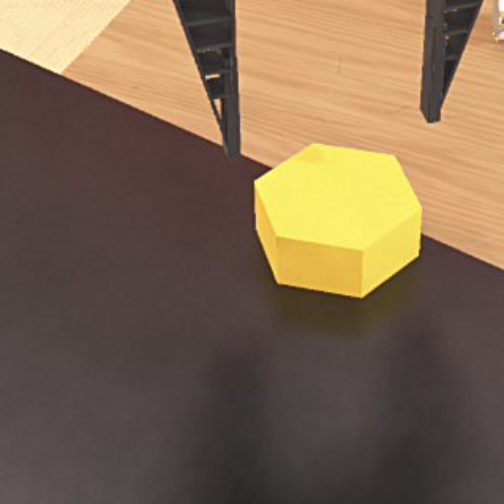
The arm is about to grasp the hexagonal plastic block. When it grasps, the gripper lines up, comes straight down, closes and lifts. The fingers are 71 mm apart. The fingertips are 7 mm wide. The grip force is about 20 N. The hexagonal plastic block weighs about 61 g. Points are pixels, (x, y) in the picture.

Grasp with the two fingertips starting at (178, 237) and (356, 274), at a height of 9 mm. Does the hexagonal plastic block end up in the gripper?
No.
